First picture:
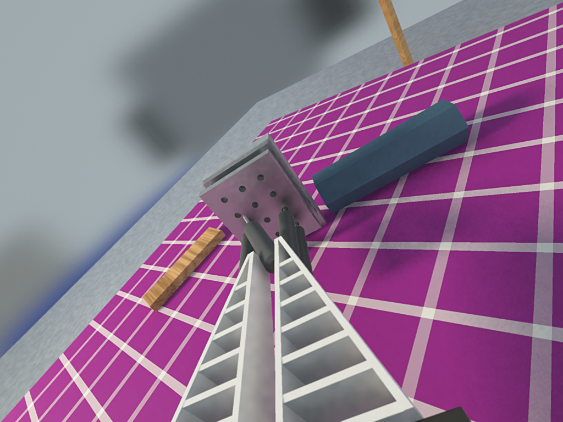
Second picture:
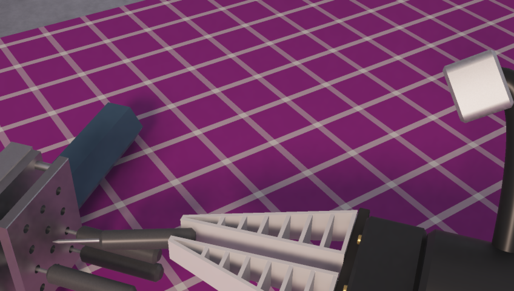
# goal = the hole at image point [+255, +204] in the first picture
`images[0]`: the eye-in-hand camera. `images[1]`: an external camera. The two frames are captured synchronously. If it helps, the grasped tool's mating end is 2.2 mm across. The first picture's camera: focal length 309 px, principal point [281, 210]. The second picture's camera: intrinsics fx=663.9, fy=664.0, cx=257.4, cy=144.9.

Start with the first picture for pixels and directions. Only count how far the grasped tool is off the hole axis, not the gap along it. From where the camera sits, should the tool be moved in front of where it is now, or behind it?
in front
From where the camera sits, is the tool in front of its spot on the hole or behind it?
behind
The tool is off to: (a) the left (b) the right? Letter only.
a
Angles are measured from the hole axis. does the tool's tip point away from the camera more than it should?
yes
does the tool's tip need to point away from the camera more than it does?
no
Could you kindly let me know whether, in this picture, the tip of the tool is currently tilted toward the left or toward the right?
The tip is tilted toward the left.
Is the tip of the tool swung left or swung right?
It's swung left.
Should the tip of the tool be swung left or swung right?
It should be swung right.
